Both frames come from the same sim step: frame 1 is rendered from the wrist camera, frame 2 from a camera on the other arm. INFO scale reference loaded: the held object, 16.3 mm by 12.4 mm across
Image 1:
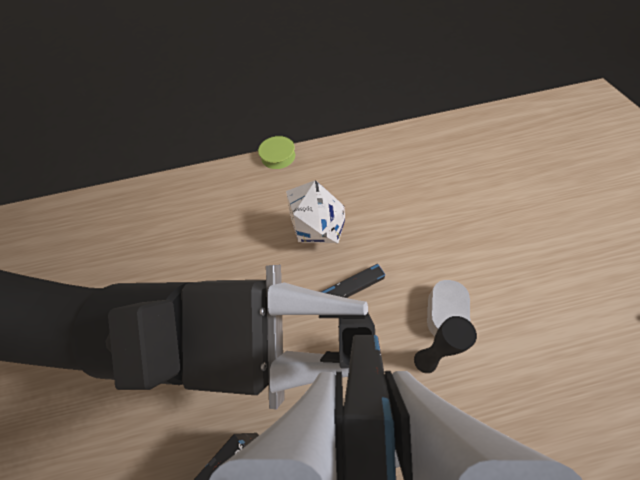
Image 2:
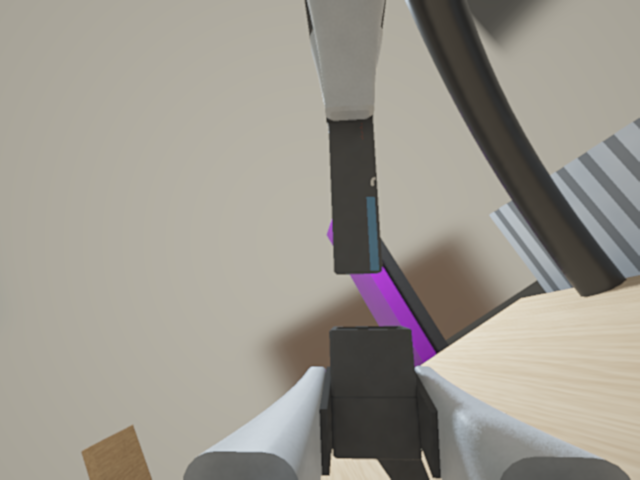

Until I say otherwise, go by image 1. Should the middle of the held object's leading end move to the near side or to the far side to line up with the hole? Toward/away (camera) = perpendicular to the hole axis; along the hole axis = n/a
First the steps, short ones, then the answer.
Image 1: tip at [366, 351], hole at [357, 346]
Image 2: tip at [357, 273], hole at [368, 327]
Let g be the gap along the axis, d the offset away from image 1's camera, and s the offset to the right in image 1
s ≈ 3.9 mm
In image 1 it looks 3.0 mm out along the axis: 0.27 g + 0.96 d - 0.04 s = 3.0
In image 2 it looks 18.1 mm out along the axis: 1.0 g + 0.01 d + 0.05 s = 18.1
Solving: g = 17.9 mm, d = -1.8 mm
Answer: Far side
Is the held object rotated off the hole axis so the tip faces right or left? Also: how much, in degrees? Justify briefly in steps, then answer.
Tip at [366, 351]
50 mm back along its center line: [367, 394]
If it were straight, that would be at [378, 395]
The difference has a component of 10.4 px left
At about 2.97 px/mm, that's 10.4 / 2.97 = 3.5 mm
Its back end leans asin(3.5 / 50) = 4° that way, so its tip points right
Answer: Right, 4 degrees
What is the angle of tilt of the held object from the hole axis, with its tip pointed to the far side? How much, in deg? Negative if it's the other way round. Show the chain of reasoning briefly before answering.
If it were straight, the held object would be seen about 17° from end-on
It's seen about 16° from end-on
Its back end leans 17 - 16 = 1° to the near side, so its tip points to the far side
Answer: 1
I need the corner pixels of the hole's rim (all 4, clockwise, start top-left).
[341, 327], [371, 326], [373, 365], [343, 365]
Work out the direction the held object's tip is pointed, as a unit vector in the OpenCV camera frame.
[0.14, 0.06, 0.99]
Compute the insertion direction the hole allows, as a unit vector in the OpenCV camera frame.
[0.07, 0.06, 1.00]
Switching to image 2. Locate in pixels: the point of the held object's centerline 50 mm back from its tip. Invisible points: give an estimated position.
[351, 139]
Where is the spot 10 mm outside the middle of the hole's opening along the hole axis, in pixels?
[366, 296]
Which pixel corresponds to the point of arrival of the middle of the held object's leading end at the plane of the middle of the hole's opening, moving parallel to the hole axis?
[360, 327]
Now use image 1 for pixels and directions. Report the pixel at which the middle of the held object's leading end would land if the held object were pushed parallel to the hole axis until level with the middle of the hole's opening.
[363, 341]
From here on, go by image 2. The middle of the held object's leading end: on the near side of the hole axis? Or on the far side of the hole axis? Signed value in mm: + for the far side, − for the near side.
3.4
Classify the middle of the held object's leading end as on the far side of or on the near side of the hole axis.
Far side
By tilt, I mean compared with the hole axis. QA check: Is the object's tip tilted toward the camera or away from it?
The tip is tilted 4° away from the camera.
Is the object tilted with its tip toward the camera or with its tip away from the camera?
It's tilted 4° with its tip away from the camera.
